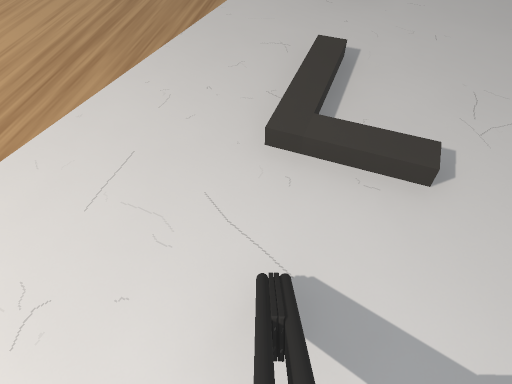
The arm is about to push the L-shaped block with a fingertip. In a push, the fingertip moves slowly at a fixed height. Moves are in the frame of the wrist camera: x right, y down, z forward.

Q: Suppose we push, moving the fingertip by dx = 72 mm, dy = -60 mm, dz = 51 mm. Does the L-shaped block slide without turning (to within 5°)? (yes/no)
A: no

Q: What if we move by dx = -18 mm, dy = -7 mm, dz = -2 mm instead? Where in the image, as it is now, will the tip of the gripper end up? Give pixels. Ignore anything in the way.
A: [223, 271]

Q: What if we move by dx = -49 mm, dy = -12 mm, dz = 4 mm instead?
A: [140, 253]

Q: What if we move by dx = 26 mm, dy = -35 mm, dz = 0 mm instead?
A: [347, 192]

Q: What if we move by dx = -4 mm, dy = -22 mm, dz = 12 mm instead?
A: [261, 224]
